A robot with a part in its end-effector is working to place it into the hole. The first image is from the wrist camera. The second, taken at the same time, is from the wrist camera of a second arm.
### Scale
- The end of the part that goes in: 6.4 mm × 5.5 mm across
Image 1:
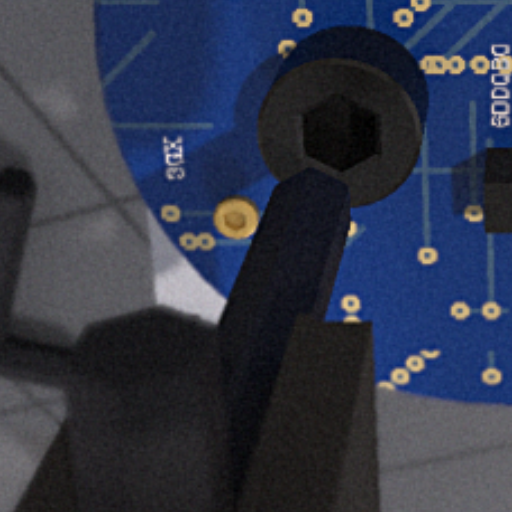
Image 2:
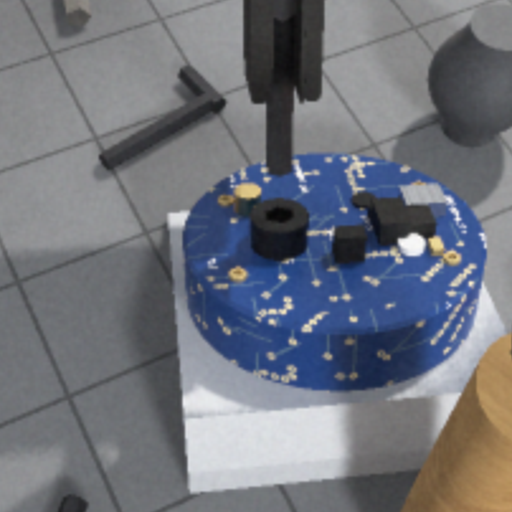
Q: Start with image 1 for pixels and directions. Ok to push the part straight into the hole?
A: Yes. It's lined up and straight, so push it straight in.
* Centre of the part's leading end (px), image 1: (314, 202)
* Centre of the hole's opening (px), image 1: (338, 137)
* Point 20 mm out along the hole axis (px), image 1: (298, 256)
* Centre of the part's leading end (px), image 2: (279, 170)
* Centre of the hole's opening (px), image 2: (279, 213)
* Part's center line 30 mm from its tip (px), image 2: (280, 47)
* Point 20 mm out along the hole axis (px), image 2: (280, 139)
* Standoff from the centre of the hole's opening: 11.9 mm
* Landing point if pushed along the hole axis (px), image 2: (278, 213)
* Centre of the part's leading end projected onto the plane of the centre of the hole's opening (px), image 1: (336, 136)
